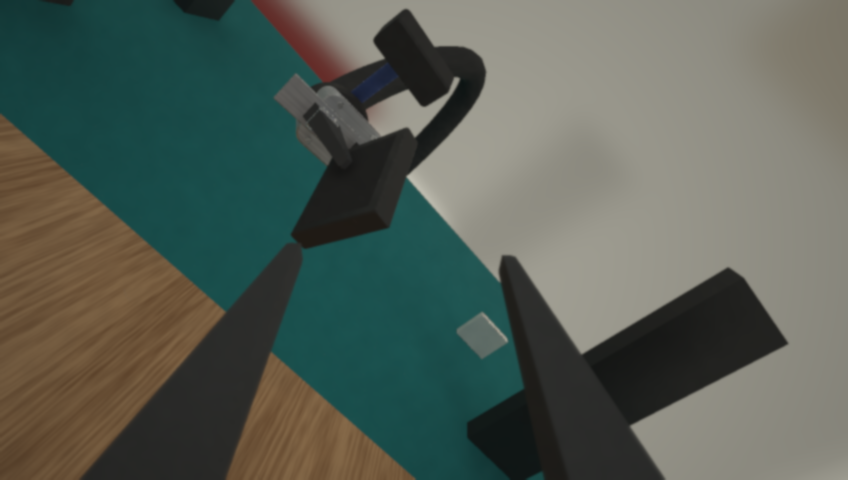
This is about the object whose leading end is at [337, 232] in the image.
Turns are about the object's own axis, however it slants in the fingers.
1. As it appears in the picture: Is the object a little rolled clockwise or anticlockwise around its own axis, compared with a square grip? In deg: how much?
Clockwise, 13°
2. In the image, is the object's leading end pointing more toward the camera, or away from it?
Toward
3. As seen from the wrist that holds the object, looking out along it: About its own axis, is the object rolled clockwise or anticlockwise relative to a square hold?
Anticlockwise
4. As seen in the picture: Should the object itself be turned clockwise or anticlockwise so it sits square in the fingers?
Anticlockwise
